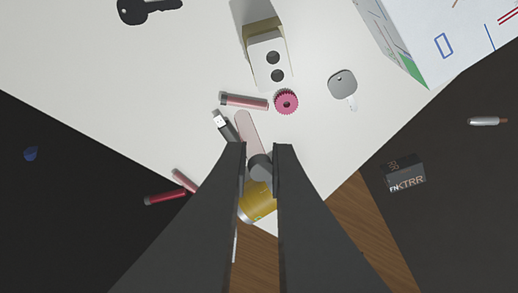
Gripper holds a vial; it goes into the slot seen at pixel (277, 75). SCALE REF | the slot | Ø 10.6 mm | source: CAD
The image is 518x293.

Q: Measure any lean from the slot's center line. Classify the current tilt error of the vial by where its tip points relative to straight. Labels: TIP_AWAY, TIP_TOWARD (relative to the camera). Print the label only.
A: TIP_TOWARD
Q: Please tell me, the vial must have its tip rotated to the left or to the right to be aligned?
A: To the right.
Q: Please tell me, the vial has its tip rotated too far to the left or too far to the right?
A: Too far to the left.
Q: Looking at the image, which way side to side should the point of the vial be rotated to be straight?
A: Right
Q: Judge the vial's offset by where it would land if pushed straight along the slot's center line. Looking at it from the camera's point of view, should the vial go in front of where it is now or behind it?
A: behind
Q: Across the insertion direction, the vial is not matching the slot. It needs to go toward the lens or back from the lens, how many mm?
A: Back from the lens, 10.7 mm.
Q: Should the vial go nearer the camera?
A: No
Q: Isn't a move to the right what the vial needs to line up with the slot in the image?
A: Yes
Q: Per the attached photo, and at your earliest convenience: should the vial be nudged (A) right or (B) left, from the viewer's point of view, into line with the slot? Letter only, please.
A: A
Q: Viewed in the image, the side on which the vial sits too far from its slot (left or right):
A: Left
